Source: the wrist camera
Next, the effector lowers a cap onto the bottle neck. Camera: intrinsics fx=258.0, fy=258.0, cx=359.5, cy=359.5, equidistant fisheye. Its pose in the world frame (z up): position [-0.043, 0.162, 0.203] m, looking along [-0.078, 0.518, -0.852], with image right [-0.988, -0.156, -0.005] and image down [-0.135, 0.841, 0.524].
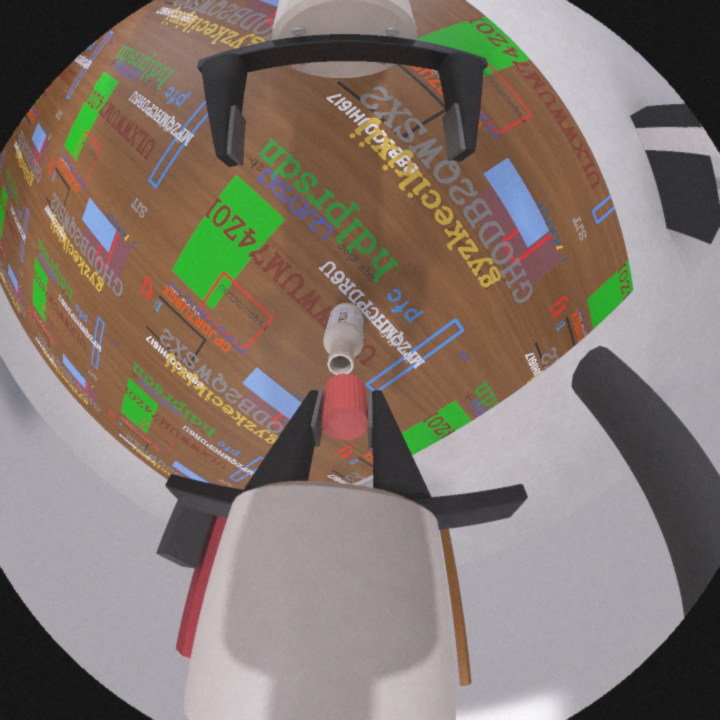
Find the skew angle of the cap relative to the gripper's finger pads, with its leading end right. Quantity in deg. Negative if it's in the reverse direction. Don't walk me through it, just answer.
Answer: -4
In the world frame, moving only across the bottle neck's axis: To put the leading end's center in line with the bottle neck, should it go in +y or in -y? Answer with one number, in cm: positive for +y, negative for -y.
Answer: 0.11
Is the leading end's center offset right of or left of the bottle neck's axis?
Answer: right
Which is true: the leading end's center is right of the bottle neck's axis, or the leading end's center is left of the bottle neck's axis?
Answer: right
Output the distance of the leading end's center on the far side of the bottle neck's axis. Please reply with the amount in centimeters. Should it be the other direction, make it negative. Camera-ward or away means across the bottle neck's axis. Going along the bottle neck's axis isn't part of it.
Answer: -0.10
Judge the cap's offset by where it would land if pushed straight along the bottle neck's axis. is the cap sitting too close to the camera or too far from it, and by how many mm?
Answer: too close to the camera, 1.0 mm
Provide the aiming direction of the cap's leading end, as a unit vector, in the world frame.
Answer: [0.05, 0.01, -1.00]
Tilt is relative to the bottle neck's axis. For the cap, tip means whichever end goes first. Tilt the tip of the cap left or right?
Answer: Right
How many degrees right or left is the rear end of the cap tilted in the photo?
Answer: 3° right.
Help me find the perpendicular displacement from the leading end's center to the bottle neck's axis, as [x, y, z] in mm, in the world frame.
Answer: [3.5, 1.1, 0.0]
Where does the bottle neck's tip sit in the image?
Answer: (340, 365)
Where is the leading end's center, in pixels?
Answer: (344, 390)
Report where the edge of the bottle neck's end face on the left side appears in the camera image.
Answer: (327, 363)
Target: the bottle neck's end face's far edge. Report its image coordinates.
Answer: (339, 375)
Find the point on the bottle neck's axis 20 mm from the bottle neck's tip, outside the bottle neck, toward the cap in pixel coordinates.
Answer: (337, 388)
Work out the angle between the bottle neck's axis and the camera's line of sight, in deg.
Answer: 33
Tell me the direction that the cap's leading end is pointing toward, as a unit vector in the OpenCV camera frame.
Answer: [-0.05, -0.53, 0.85]
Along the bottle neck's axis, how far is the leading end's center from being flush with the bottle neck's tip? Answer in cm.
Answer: 2.21 cm
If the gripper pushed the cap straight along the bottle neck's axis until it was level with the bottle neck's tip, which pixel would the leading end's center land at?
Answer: (347, 364)
